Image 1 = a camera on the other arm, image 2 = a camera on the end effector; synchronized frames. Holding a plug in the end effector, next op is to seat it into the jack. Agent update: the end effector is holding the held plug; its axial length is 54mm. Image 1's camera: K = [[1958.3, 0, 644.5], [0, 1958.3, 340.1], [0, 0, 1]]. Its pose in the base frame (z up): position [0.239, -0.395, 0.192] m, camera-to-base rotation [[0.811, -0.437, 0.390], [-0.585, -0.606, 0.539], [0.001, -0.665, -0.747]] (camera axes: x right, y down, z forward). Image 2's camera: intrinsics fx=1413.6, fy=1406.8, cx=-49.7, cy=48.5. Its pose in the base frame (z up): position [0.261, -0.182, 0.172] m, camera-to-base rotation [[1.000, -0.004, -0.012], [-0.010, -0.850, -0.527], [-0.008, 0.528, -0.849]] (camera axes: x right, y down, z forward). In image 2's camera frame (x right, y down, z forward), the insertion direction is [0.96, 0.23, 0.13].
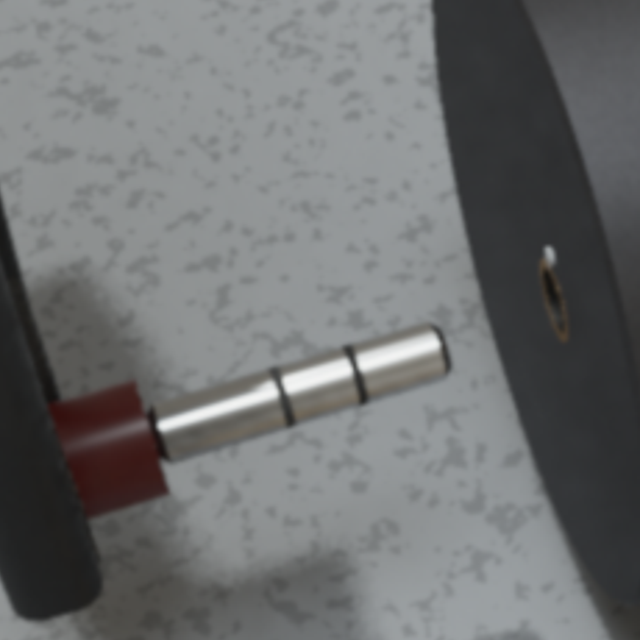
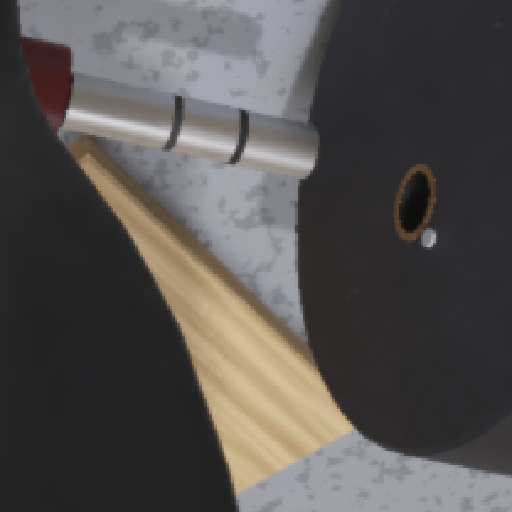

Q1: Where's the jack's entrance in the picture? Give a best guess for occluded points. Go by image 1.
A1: (554, 300)
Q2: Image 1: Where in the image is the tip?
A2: (445, 348)
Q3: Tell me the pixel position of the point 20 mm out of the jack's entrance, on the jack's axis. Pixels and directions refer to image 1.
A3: (361, 351)
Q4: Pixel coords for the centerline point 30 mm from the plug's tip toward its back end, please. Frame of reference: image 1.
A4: (152, 436)
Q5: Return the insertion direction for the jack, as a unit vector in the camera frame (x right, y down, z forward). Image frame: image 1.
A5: [0.94, -0.25, 0.23]
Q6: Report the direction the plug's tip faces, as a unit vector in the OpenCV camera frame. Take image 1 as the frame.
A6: [0.93, -0.29, 0.23]
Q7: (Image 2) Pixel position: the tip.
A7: (314, 153)
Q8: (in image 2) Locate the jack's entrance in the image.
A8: (414, 202)
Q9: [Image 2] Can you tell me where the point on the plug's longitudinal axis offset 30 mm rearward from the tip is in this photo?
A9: (57, 97)
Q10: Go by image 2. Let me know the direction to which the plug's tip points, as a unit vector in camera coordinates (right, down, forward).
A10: [0.97, 0.21, 0.10]
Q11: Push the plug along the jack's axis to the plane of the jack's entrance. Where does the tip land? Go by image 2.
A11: (408, 175)
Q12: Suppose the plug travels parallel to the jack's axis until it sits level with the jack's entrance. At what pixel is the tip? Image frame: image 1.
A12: (552, 319)
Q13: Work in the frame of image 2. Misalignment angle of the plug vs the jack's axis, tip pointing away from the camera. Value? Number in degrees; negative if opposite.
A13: -2
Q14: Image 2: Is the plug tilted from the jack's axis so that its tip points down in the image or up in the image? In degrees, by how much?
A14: up, 1°
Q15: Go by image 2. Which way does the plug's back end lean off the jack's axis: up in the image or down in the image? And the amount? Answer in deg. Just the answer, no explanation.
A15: down, 1°
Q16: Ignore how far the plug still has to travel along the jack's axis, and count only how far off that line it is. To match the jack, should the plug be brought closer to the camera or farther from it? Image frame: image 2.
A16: Closer
